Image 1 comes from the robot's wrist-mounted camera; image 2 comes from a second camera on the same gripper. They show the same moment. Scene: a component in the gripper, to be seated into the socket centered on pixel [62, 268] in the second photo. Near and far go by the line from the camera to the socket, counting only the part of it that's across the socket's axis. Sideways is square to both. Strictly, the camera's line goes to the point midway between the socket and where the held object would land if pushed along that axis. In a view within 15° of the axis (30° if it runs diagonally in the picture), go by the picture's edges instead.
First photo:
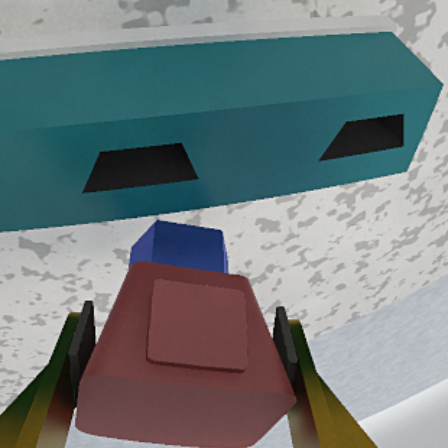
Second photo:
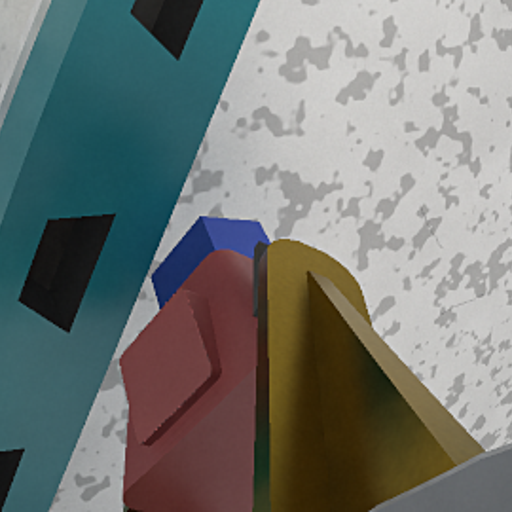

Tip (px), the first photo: (184, 238)
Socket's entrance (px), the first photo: (141, 167)
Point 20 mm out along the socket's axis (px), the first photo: (160, 245)
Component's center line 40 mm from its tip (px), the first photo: (178, 395)
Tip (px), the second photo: (197, 255)
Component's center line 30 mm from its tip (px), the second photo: (245, 375)
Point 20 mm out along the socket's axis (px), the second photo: (93, 327)
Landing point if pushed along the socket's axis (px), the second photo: (190, 248)
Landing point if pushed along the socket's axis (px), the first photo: (181, 228)
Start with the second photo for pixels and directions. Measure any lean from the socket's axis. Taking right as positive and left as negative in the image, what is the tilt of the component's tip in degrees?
14°
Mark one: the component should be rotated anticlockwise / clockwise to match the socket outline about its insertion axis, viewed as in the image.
anticlockwise
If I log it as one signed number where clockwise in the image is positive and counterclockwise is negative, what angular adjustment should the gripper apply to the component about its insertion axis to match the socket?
-9°
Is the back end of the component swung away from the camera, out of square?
Yes
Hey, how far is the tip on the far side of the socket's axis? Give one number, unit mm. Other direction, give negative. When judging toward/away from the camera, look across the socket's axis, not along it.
12
